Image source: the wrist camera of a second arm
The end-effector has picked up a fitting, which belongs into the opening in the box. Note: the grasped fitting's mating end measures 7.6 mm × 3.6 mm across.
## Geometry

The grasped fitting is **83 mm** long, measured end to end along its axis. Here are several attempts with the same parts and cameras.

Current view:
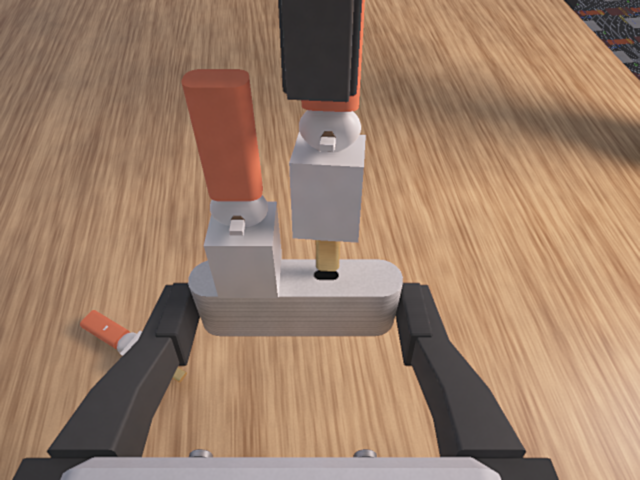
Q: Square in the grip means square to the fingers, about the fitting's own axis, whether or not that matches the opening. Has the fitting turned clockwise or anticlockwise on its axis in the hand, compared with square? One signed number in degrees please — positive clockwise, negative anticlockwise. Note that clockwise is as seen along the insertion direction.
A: 0
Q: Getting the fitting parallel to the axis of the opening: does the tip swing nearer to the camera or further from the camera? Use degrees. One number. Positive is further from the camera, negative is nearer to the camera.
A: +9
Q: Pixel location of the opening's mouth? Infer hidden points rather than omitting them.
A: (326, 275)
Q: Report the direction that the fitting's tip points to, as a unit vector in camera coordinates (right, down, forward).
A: [0.00, 0.78, 0.62]

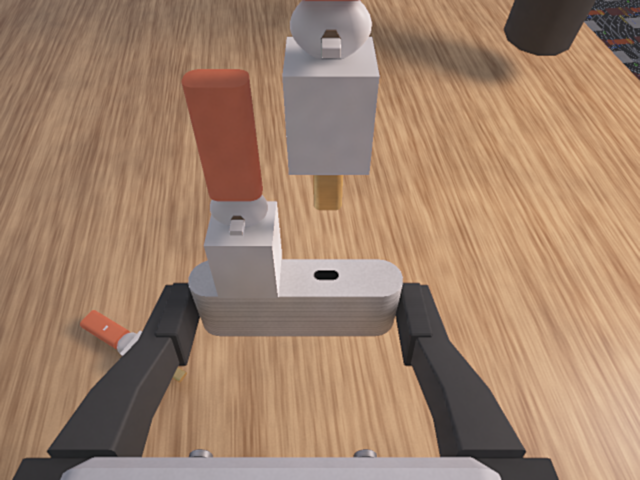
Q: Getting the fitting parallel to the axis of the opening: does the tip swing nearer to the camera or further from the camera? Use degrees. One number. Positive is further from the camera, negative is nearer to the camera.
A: 0
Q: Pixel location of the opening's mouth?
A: (326, 275)
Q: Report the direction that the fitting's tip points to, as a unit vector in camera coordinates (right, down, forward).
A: [0.00, 0.68, 0.73]

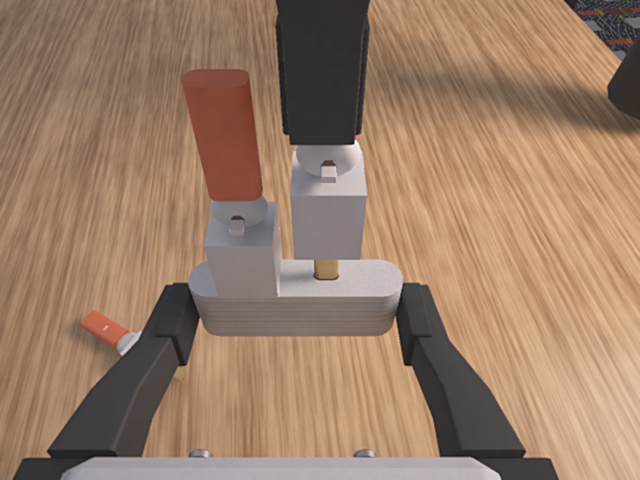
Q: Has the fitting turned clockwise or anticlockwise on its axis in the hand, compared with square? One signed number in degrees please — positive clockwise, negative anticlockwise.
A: 0
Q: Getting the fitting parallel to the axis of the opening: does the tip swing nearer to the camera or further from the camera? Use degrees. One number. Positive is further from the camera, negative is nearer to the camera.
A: 0
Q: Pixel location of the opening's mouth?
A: (326, 275)
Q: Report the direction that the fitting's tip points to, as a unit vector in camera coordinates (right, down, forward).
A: [0.00, 0.68, 0.73]

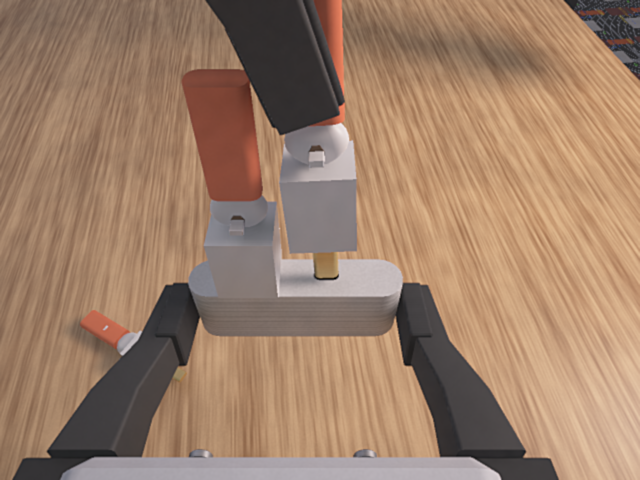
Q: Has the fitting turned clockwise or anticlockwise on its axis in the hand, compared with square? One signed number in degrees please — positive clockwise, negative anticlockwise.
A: +5
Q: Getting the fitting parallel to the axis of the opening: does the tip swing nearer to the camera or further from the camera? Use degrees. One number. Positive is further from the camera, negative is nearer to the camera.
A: +5
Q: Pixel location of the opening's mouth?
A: (326, 275)
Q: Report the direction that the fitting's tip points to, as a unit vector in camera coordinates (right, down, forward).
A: [0.06, 0.74, 0.67]

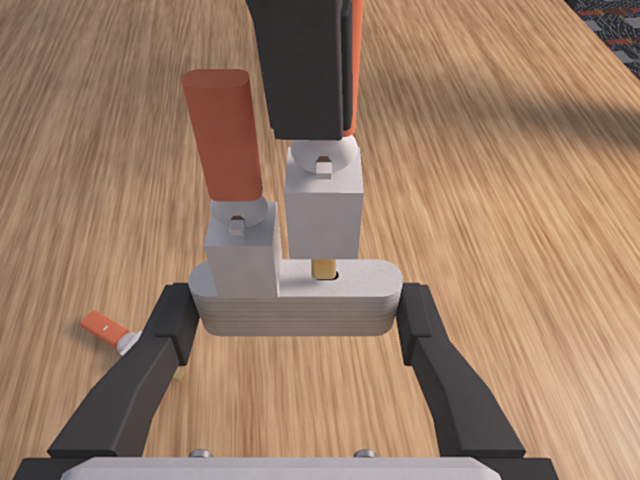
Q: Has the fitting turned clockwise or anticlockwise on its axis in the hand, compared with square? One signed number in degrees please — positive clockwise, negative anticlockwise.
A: -6
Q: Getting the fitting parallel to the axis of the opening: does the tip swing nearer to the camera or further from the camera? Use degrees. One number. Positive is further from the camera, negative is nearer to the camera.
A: 0
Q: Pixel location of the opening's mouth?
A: (326, 275)
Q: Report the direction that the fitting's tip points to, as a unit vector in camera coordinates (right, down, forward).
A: [0.00, 0.68, 0.73]

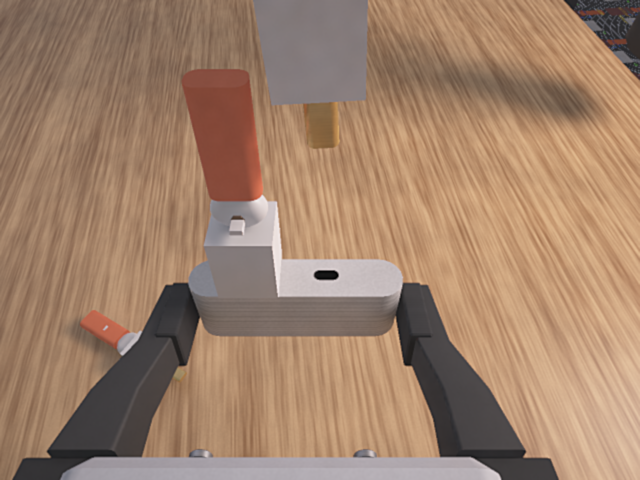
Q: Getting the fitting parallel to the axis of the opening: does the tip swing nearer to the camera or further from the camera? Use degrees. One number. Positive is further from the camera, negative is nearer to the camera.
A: -6
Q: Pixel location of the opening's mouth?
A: (326, 275)
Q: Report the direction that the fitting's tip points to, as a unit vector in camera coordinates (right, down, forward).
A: [0.06, 0.61, 0.79]

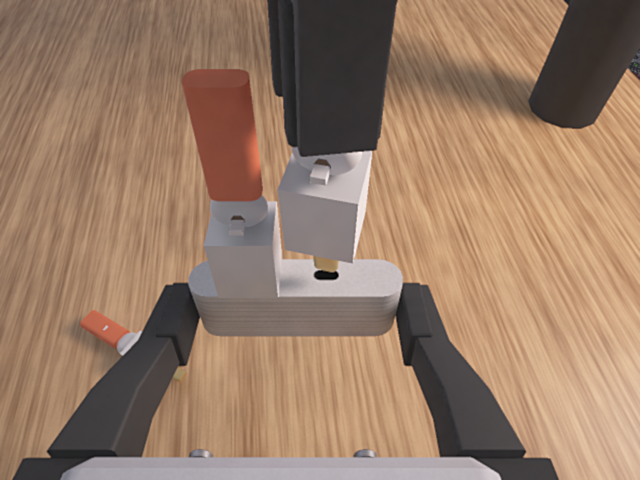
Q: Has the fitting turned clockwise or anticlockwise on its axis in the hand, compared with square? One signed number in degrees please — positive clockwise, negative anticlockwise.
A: +25
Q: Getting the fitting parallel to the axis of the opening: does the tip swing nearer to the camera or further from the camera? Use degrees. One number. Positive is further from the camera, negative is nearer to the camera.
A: -7
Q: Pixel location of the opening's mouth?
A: (326, 275)
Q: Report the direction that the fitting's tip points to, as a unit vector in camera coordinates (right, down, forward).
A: [0.01, 0.59, 0.81]

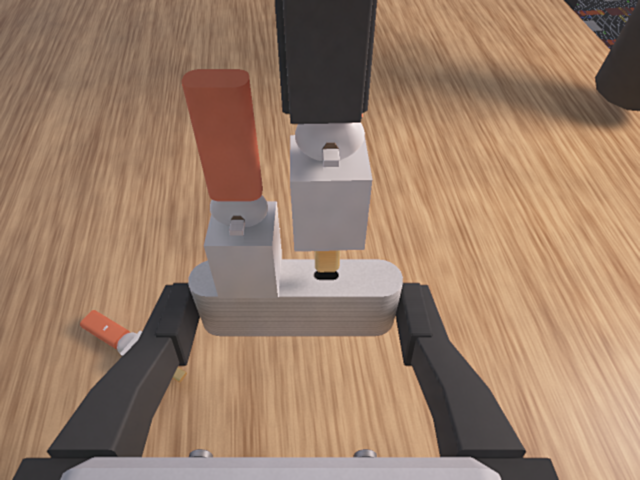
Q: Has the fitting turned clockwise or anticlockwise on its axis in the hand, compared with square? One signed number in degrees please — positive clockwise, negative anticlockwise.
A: 0
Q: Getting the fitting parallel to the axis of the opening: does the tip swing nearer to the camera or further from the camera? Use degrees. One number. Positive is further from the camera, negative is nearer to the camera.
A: 0
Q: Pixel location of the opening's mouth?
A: (326, 275)
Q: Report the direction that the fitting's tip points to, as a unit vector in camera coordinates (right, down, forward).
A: [0.00, 0.68, 0.74]
